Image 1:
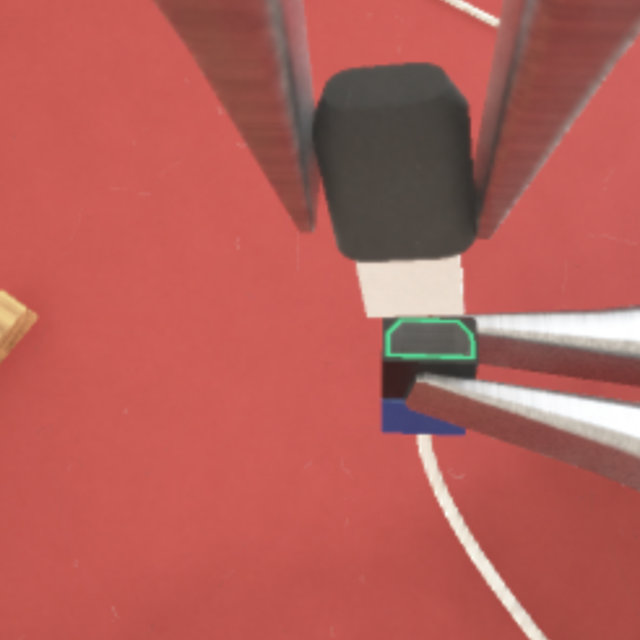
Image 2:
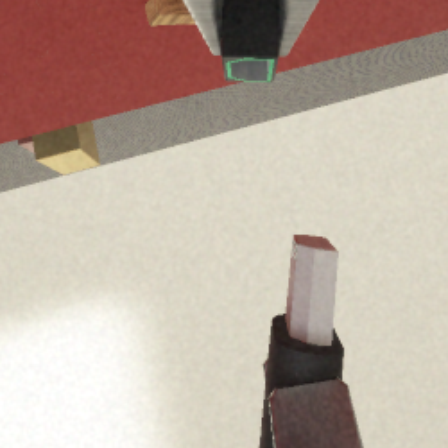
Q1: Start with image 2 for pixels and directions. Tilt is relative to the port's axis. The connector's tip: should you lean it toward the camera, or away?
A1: away

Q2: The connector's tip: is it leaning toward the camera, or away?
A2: toward

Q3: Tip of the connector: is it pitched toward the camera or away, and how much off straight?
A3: Toward, 7°

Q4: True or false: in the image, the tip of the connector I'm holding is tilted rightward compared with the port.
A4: True

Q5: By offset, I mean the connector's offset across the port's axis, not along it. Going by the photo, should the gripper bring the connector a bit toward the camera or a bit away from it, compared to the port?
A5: A bit toward the camera, 5.5 mm.

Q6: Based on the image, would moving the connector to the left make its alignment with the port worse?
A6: No

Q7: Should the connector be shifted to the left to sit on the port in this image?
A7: Yes
